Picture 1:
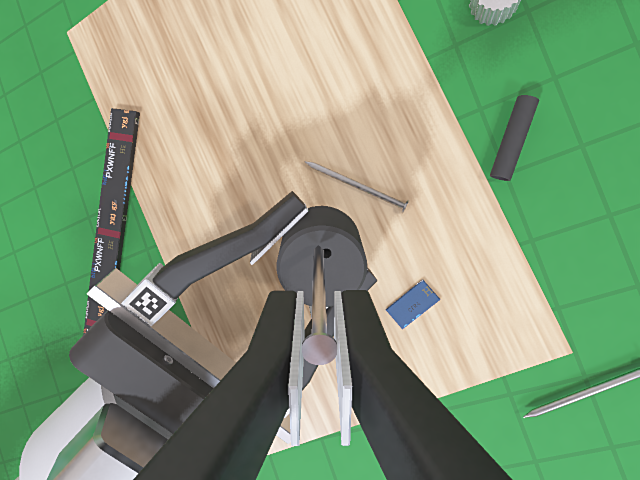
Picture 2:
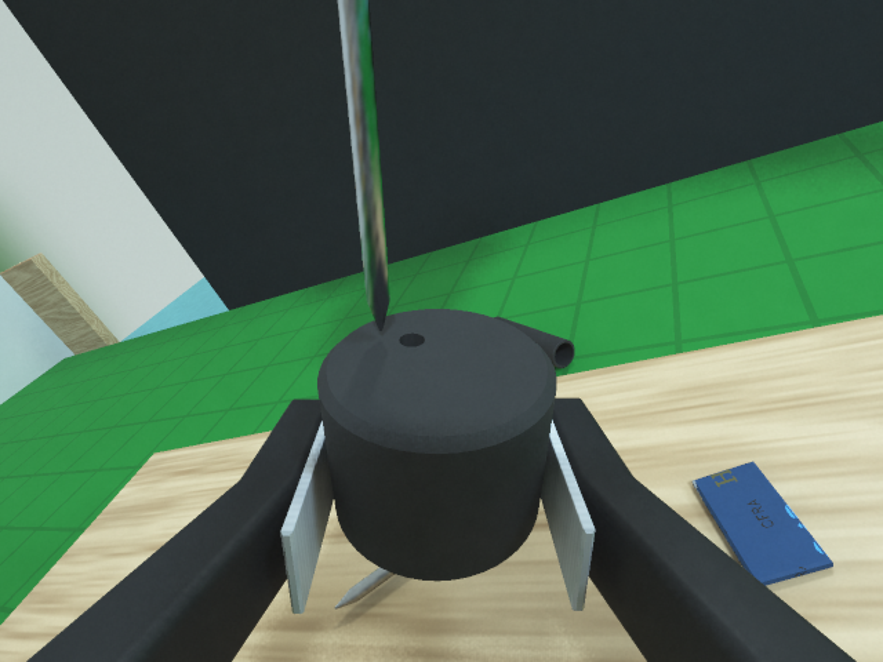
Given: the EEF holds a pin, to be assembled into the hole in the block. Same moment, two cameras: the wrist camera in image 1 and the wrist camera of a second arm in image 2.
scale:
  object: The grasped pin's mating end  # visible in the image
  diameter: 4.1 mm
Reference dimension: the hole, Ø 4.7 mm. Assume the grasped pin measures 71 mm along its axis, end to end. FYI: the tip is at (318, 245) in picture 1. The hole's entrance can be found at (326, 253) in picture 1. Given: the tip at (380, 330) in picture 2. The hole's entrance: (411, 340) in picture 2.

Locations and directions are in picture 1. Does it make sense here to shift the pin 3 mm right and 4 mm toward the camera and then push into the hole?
Not yet. That move goes the wrong way. Shift the pin 3 mm right and 4 mm away from the camera. Then slide it straight in.
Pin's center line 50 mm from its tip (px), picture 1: (319, 307)
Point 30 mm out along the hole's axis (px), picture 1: (328, 287)
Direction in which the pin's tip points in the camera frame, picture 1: [-0.01, -0.35, 0.94]
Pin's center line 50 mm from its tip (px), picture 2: (353, 1)
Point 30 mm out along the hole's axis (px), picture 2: (406, 172)
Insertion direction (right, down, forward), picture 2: [0.00, 0.86, 0.52]
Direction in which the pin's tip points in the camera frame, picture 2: [0.01, 0.86, 0.50]
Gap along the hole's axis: 2 mm
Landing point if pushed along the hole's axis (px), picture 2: (381, 339)
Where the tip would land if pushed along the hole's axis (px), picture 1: (318, 244)
